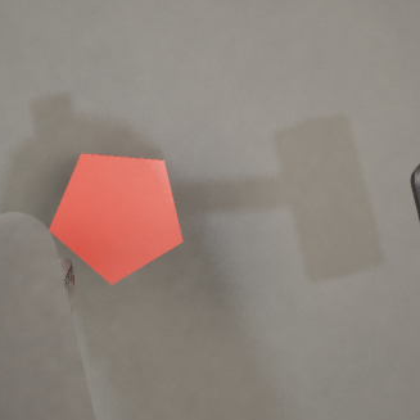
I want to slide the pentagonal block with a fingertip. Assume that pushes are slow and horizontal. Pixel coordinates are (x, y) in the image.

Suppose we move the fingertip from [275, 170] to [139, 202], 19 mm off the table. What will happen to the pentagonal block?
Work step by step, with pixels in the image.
In the image, it goes mostly left.
The center of mass is at [119, 207].
The push's line passes through the center of mass.
Pushing left, through the center of mass, slides it with almost no turn.
Answer: It slides along with almost no turn.
